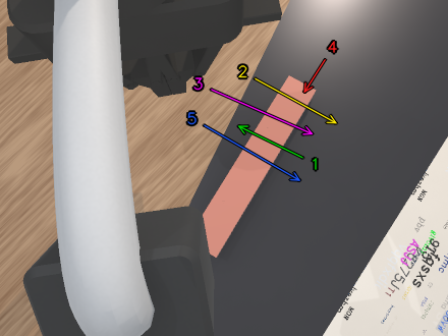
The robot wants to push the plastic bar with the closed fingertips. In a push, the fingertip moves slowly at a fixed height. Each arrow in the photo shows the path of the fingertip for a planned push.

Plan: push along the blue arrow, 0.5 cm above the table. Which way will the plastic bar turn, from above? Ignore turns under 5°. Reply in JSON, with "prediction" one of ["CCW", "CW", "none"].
{"prediction": "CW"}
